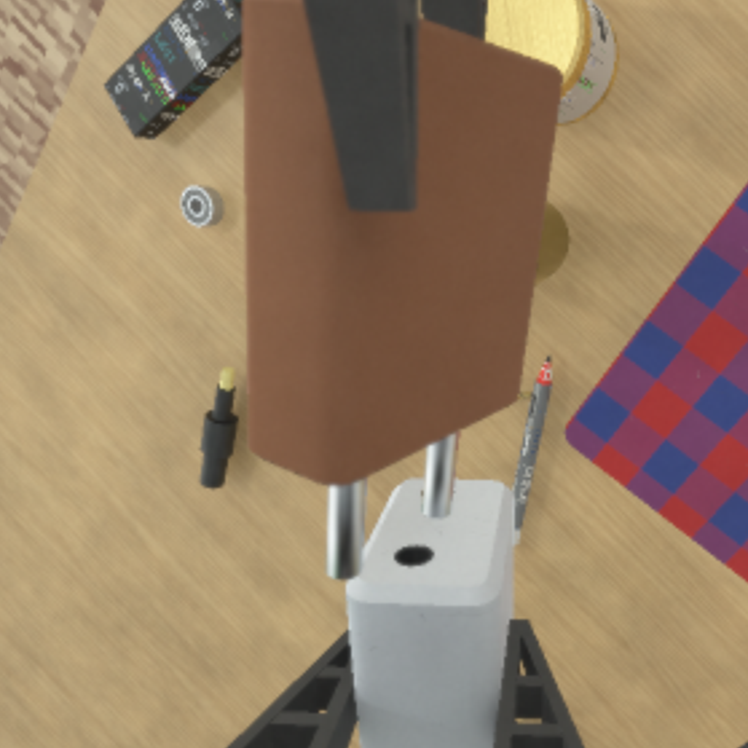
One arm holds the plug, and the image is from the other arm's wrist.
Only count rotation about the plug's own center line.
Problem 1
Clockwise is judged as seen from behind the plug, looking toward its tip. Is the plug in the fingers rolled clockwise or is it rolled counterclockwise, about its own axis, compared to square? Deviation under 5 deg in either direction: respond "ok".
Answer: Clockwise
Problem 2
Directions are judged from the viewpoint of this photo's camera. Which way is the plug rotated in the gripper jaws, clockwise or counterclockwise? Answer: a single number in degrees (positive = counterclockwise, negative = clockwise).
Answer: -26.2
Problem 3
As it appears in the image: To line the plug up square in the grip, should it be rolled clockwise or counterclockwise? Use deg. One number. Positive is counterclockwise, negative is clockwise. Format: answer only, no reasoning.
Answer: +26.2
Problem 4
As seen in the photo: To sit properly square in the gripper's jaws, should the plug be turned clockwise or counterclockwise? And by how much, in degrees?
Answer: Counterclockwise, 26.2 deg
